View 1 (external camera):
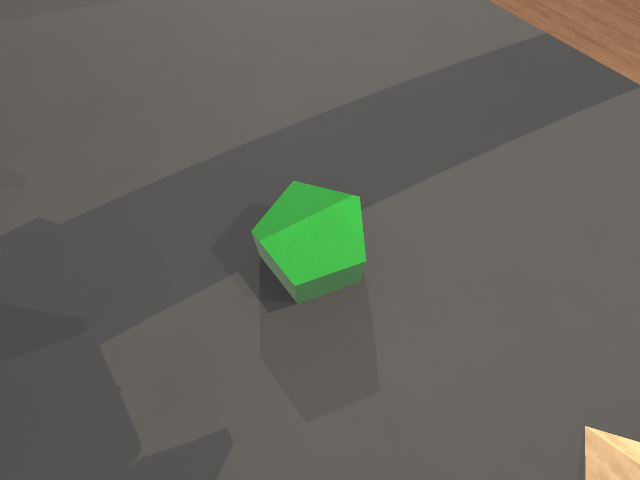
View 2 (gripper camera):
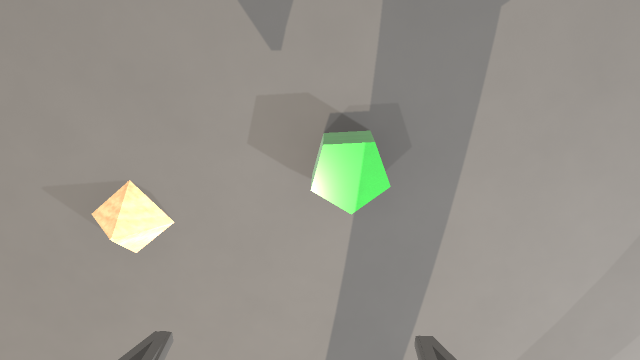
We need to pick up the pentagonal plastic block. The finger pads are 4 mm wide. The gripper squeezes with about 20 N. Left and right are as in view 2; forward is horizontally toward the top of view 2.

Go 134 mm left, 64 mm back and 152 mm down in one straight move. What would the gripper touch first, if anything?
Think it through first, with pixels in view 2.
Path of the gripper's tip: [293, 338] to [138, 251]
Height above the table: 161 mm to 9 mm
Nothing is in the way.
Answer: Nothing
